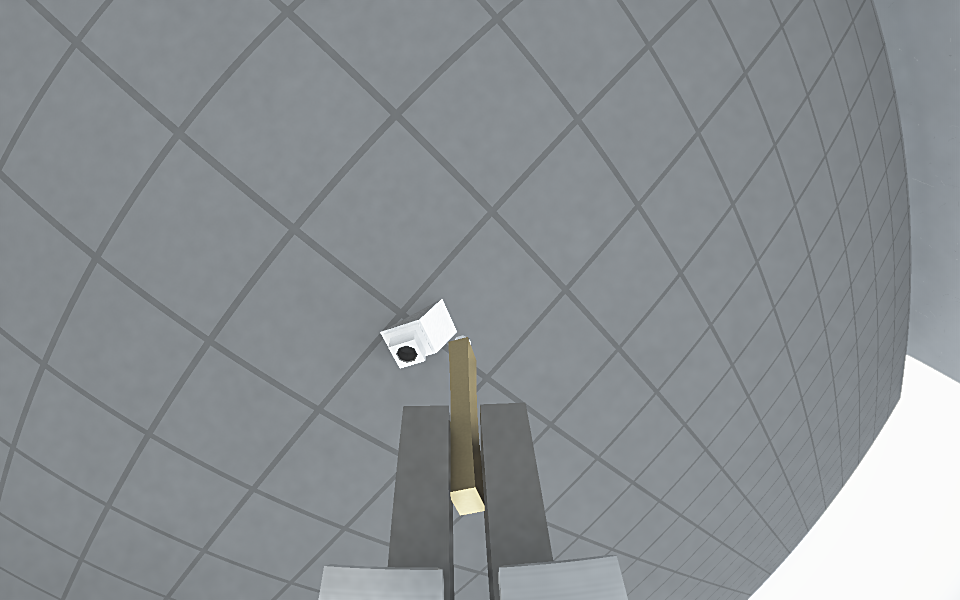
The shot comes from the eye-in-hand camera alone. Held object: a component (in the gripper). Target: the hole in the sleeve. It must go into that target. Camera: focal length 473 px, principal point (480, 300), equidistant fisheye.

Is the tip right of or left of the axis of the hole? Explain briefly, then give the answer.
Tip at (462, 342), hole at (406, 354)
Gap along the axis ≈ 1.0 mm
Pushed straight in, it lands at (462, 340)
Its miss has a component of 54.5 px right
Scale that way ≈ 2.81 px/mm
Offset = 54.5 / 2.81 = 19.4 mm
=> right
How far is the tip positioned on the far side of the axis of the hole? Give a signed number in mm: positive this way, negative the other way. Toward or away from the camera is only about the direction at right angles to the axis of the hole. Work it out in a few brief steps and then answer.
Tip at (462, 342), hole at (406, 354)
Gap along the axis ≈ 1.0 mm
Pushed straight in, it lands at (462, 340)
Its miss has a component of 16.9 px closer to the camera
Scale that way ≈ 2.27 px/mm
Offset = 16.9 / 2.27 = 7.4 mm
=> -7.4
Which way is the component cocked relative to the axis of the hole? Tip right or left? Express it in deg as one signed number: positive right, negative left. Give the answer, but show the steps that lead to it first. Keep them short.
Tip at (462, 342)
50 mm back along its center line: (465, 449)
If it were straight, that would be at (465, 449)
The difference has a component of 0.0 px left
At about 3.73 px/mm, that's 0.0 / 3.73 = 0.0 mm
Its tail end leans asin(0.0 / 50) = 0° that way
=> 0
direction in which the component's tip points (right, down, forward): [-0.05, -0.50, 0.86]
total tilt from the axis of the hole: 0 degrees
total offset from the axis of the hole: 20.8 mm
